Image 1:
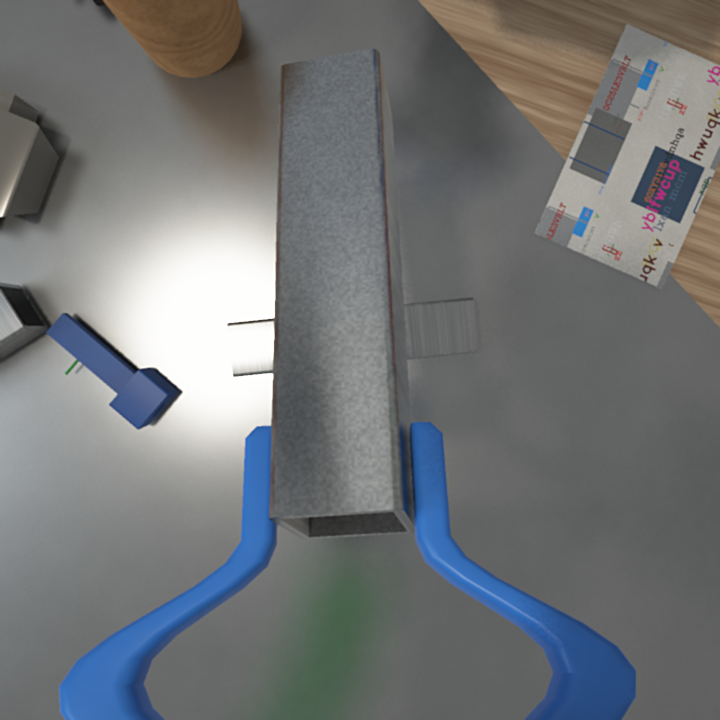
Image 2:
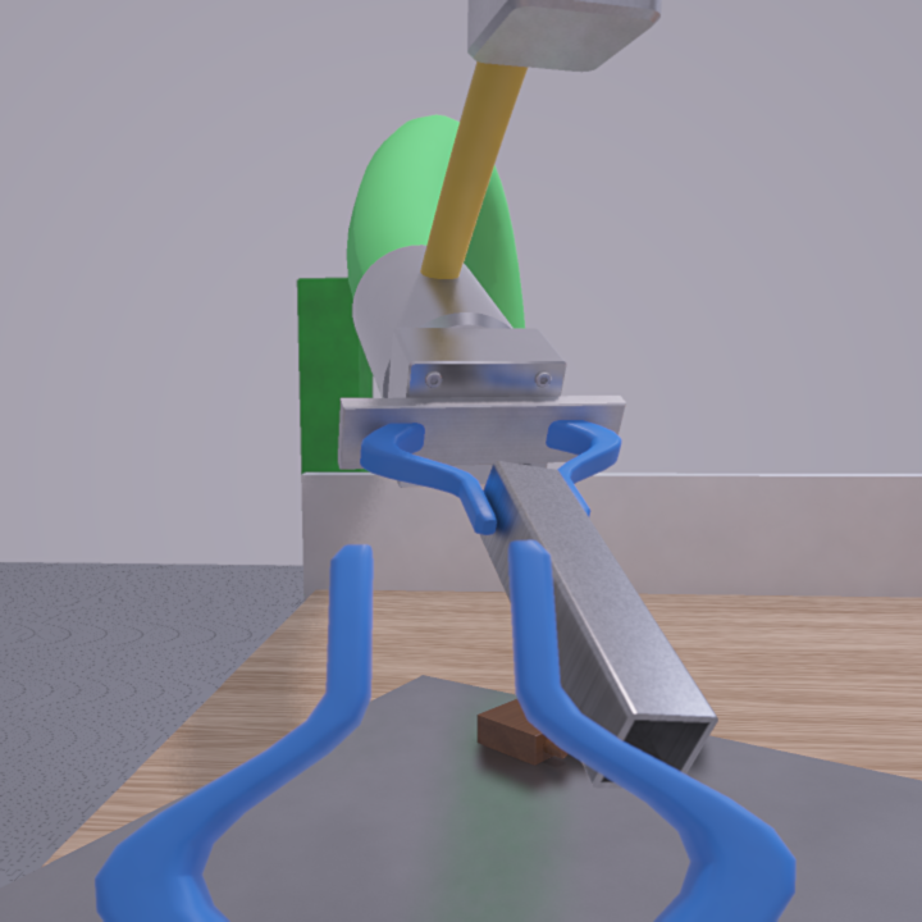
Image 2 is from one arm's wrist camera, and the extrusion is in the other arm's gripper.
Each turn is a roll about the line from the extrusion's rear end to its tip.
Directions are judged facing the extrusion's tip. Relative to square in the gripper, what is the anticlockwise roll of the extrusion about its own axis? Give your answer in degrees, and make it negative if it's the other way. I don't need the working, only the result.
-11.2

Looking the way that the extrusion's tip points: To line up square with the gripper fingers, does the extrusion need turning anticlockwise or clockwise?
Clockwise

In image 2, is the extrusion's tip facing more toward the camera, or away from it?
Toward

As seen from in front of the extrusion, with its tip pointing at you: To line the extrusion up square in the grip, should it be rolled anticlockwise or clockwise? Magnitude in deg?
Anticlockwise, 11.2°

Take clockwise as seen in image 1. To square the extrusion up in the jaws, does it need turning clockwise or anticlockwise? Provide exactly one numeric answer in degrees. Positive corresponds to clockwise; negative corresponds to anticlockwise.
11.2
